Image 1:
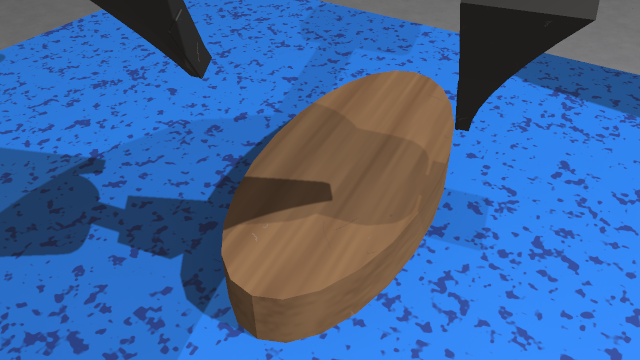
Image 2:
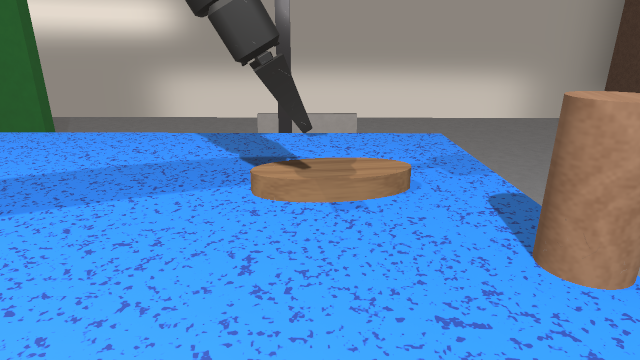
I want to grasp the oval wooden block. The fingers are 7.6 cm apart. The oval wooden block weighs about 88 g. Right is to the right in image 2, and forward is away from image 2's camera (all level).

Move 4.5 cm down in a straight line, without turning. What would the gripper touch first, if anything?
Nothing
